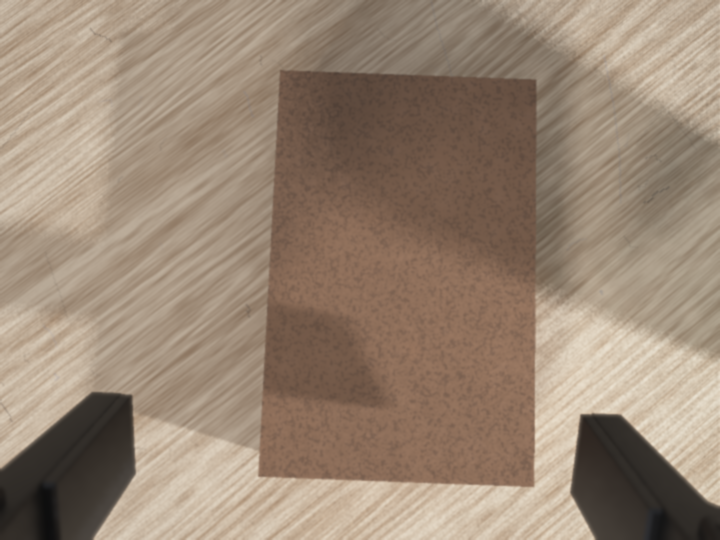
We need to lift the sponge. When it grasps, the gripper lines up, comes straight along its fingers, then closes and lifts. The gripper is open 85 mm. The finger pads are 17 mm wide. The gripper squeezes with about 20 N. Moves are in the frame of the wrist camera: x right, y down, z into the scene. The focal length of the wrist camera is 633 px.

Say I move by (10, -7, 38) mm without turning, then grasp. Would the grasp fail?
No.
